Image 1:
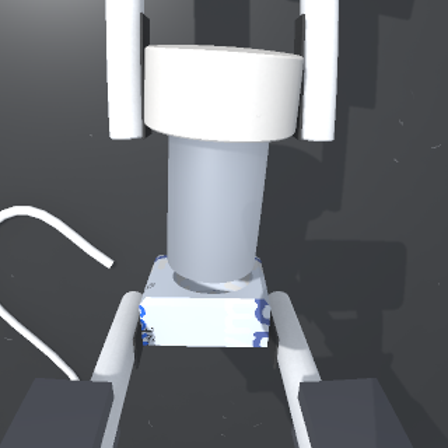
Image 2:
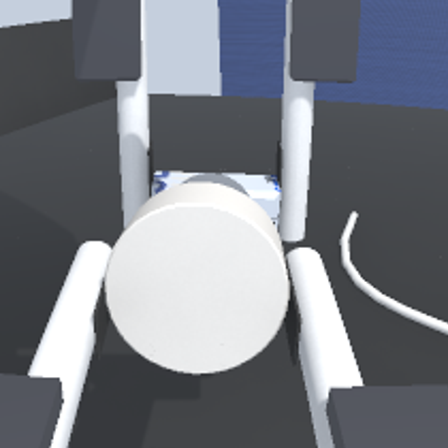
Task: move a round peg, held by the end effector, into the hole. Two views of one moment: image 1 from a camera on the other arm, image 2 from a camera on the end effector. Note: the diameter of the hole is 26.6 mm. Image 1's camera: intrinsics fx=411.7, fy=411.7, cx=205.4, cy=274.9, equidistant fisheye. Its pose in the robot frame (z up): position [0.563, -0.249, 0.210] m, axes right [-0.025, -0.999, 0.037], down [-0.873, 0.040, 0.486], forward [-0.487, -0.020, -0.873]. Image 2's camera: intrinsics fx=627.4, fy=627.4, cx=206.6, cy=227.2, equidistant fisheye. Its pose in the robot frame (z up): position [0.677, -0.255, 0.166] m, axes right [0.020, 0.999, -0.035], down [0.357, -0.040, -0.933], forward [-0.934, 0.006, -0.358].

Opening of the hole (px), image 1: [212, 274]
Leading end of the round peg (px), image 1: [210, 258]
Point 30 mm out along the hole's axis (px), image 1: [213, 186]
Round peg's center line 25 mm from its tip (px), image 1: [216, 175]
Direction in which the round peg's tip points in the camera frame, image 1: [-0.05, 0.83, 0.55]
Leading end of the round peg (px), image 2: [210, 215]
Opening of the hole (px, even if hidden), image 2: [207, 244]
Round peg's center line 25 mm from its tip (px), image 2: [205, 242]
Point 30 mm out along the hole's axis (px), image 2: [207, 293]
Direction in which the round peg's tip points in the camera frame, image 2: [0.06, -0.28, 0.96]
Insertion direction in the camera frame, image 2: [0.00, -0.41, 0.91]
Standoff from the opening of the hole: 12.5 mm
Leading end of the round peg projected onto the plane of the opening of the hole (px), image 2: [210, 199]
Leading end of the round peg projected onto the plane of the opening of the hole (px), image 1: [210, 296]
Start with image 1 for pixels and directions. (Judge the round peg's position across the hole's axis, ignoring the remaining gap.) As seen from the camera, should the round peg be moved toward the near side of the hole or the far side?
far
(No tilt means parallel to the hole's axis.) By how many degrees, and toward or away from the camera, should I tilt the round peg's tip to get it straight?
8 degrees, toward the camera.
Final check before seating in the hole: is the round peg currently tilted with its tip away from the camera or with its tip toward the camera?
It is tilted with its tip 8° away from the camera.
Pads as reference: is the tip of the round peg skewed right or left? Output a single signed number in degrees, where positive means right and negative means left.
-3
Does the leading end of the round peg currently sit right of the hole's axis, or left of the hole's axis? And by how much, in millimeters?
0.6 mm left
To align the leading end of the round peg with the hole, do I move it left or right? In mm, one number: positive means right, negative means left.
0.6
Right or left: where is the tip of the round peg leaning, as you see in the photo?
left
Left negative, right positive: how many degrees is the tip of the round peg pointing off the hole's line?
-3°
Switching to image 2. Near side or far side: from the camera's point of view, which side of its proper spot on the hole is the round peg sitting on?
Near side
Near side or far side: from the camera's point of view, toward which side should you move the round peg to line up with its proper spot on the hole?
Far side
